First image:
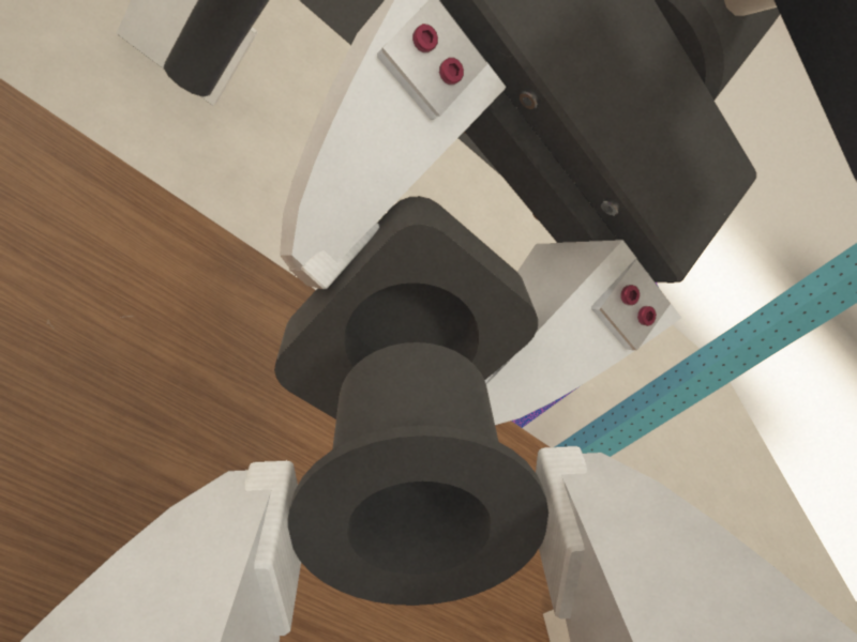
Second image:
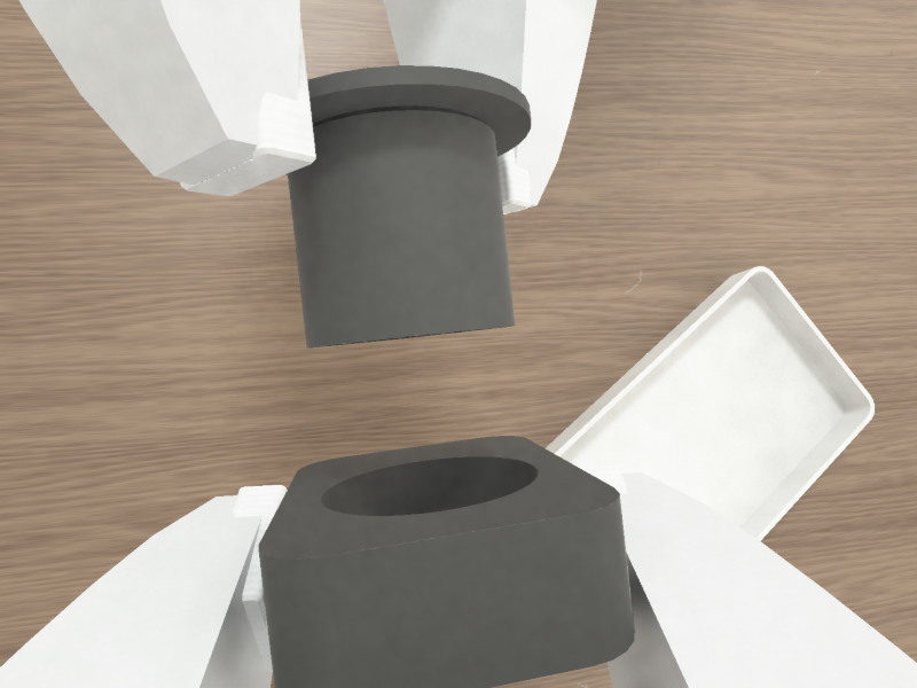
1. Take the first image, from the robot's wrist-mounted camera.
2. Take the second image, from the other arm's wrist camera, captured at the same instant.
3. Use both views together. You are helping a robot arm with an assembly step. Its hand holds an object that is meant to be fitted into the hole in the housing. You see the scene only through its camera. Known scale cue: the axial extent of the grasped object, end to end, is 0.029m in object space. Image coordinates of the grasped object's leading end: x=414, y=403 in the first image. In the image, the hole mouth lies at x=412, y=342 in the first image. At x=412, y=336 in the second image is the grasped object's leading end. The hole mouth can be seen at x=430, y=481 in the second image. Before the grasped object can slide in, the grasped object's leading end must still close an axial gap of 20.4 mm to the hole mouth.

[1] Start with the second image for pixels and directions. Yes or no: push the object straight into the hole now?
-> Yes. It's lined up and straight, so slide it straight in.

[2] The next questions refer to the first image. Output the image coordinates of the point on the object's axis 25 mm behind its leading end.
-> x=418, y=509

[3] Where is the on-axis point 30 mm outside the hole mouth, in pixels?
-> x=417, y=437

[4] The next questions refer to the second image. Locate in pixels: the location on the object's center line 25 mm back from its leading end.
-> x=393, y=159

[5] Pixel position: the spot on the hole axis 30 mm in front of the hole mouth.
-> x=406, y=268

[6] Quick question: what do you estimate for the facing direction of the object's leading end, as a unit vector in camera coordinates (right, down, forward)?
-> [0.11, 0.99, 0.01]

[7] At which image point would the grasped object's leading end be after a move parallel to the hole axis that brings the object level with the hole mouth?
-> x=428, y=481

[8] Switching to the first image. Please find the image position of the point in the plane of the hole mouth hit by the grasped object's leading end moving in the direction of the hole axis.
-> x=411, y=343

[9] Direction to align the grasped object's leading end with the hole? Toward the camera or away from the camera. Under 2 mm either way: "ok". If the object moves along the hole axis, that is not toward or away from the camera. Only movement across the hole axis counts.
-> ok
